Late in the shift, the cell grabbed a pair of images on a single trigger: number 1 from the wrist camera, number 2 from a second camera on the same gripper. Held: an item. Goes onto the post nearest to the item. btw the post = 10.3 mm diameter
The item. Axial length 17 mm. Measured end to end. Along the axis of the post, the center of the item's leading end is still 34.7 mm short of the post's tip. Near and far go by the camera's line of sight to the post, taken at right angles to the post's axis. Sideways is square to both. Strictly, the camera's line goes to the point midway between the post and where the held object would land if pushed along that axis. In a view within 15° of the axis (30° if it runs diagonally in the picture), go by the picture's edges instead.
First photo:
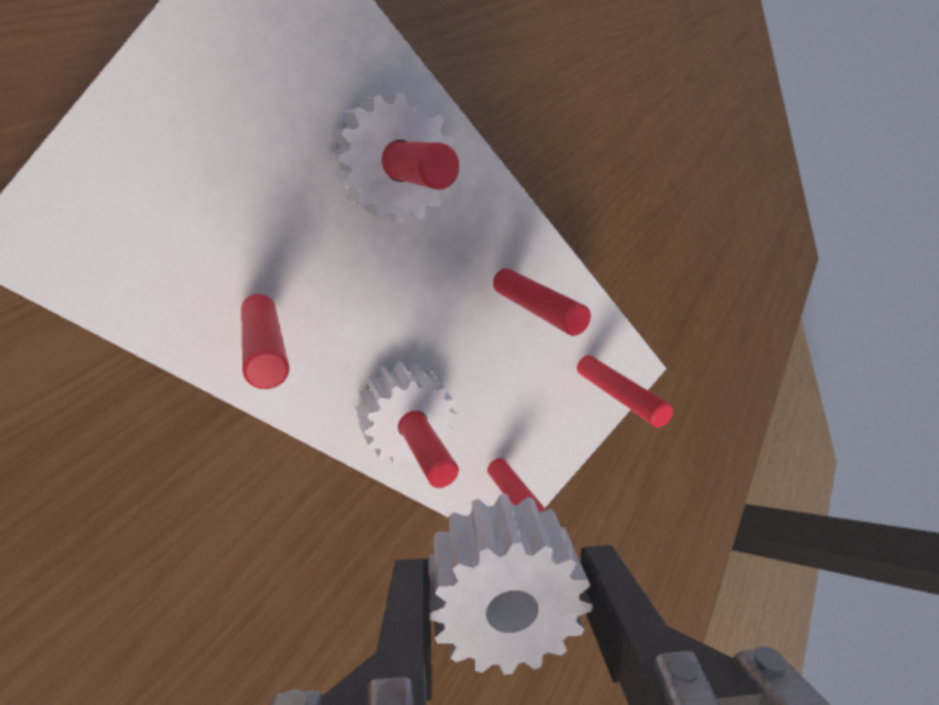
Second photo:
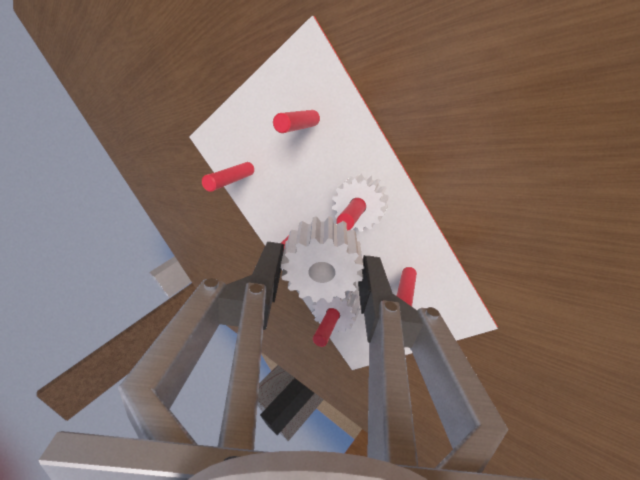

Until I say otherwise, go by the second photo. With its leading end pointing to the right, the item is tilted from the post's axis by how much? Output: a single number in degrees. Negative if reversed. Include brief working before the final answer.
Leading end at (322, 248)
10 mm back along its center line: (322, 261)
If it were straight, that would be at (315, 258)
The difference has a component of 6.4 px to the right
At about 2.19 px/mm, that's 6.4 / 2.19 = 2.9 mm
Its tail end leans asin(2.9 / 10) = 17° that way, so its leading end points to the left
Answer: -17
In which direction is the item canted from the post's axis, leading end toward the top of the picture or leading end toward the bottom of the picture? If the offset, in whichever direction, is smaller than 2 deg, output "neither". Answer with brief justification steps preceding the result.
Leading end at (322, 248)
10 mm back along its center line: (322, 261)
If it were straight, that would be at (315, 258)
The difference has a component of 3.6 px toward the bottom of the picture
At about 2.04 px/mm, that's 3.6 / 2.04 = 1.8 mm
Its tail end leans asin(1.8 / 10) = 10° that way, so its leading end points toward the top of the picture
Answer: Up
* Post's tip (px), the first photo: (444, 476)
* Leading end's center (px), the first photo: (499, 555)
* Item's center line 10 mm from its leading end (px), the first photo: (506, 585)
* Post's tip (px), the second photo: (344, 222)
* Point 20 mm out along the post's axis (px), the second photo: (334, 236)
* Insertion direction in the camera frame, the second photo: [0.32, -0.38, 0.87]
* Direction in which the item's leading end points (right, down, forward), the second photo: [0.03, -0.55, 0.83]
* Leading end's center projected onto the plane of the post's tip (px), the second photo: (342, 223)
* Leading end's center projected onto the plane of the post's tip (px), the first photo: (448, 473)
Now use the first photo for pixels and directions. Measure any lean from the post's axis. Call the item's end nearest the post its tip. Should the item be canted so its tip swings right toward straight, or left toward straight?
Left
